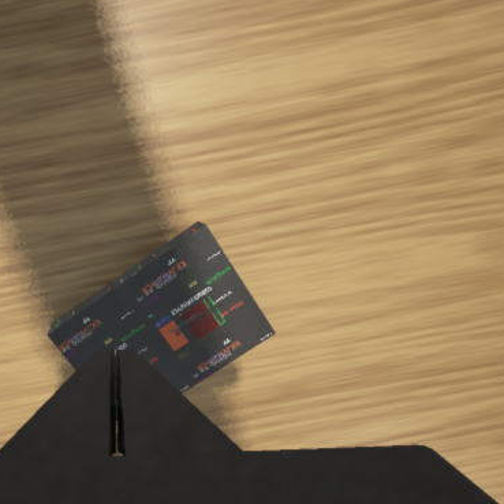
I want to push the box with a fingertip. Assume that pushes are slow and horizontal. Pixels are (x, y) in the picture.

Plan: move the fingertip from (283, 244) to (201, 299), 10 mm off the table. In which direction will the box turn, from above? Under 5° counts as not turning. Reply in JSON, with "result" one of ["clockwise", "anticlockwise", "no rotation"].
{"result": "no rotation"}
